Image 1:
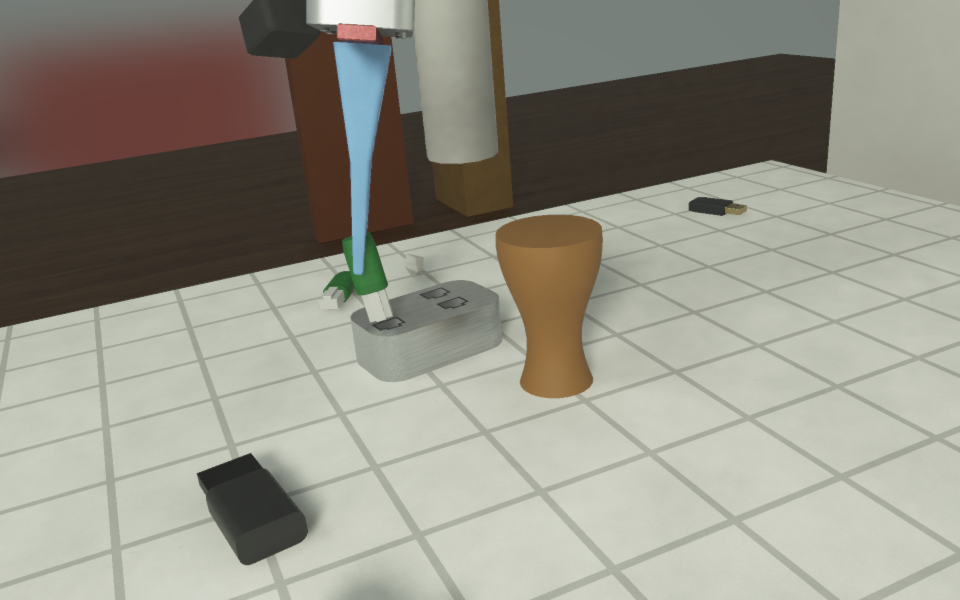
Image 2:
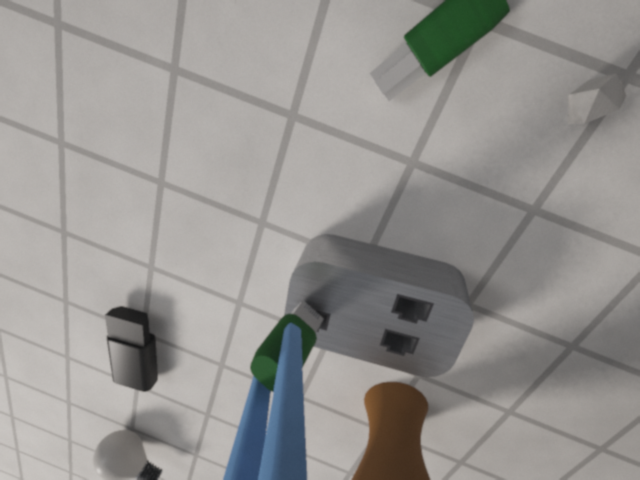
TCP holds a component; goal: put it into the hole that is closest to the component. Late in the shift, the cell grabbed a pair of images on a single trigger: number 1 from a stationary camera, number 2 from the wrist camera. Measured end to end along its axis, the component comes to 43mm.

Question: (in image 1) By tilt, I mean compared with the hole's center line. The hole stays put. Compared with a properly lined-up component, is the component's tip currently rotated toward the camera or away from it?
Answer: The tip is rotated 7° toward the camera.
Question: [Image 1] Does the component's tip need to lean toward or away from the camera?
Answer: It needs to lean away from the camera.
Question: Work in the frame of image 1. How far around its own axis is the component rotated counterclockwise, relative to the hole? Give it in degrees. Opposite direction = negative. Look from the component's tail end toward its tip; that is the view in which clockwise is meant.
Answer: -27
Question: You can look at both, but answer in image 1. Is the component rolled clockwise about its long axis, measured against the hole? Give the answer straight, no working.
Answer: yes
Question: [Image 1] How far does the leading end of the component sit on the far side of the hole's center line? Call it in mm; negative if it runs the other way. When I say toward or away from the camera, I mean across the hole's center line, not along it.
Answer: +2.7
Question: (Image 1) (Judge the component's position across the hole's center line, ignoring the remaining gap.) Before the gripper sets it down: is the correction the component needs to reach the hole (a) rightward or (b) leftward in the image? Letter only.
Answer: a
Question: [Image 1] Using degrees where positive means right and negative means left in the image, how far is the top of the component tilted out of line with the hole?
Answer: -9°
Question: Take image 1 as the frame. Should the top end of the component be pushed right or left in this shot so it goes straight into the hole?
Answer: Right.
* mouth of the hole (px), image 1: (388, 323)
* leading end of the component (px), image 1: (381, 317)
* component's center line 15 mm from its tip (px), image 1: (372, 290)
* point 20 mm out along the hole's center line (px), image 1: (383, 286)
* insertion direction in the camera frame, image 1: [0.08, 0.92, 0.38]
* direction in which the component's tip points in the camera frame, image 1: [0.26, 0.93, 0.28]
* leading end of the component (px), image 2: (308, 313)
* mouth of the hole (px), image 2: (312, 317)
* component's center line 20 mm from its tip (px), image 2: (293, 337)
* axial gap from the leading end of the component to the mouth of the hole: 2.5 mm
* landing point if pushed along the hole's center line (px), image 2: (309, 310)
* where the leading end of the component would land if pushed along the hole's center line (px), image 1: (382, 322)
